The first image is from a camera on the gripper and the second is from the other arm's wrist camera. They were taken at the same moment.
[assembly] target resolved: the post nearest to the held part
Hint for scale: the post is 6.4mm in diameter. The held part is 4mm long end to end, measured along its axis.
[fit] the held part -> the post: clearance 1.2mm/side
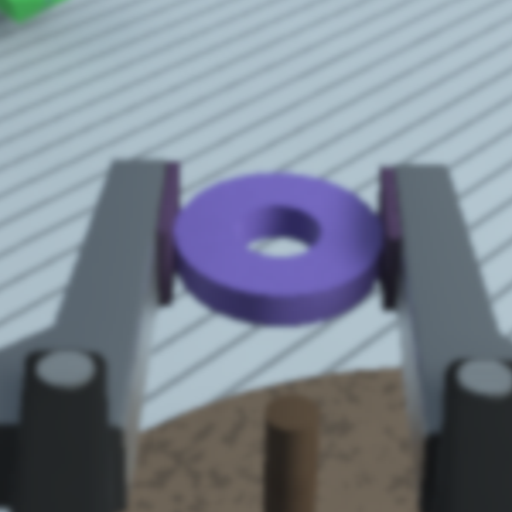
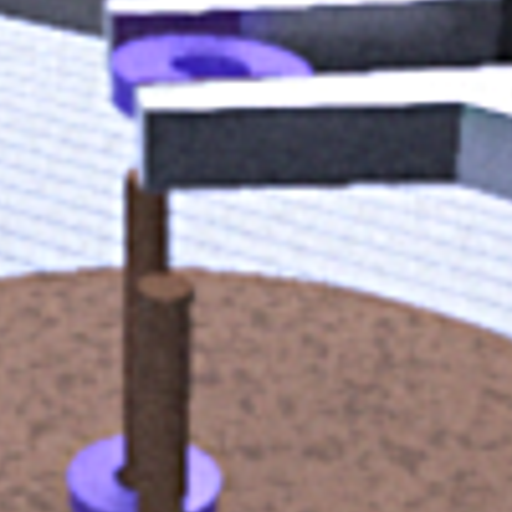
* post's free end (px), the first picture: (292, 412)
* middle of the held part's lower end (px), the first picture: (277, 263)
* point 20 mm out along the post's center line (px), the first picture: (296, 268)
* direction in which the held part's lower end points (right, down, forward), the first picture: [-0.03, 0.82, 0.57]
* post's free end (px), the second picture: (165, 285)
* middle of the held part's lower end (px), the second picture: (207, 104)
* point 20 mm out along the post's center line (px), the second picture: (168, 125)
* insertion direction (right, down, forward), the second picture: [0.03, 0.92, 0.38]
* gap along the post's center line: 23 mm
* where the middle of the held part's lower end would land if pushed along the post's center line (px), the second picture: (201, 292)
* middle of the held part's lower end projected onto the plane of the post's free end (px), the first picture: (273, 433)
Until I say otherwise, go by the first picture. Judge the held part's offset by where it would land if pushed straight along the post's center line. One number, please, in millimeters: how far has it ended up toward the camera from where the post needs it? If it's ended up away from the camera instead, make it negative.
+4 mm
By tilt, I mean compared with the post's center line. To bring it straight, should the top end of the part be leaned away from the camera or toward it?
Lean it 3 degrees away from the camera.
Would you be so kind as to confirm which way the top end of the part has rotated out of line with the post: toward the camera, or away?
Toward
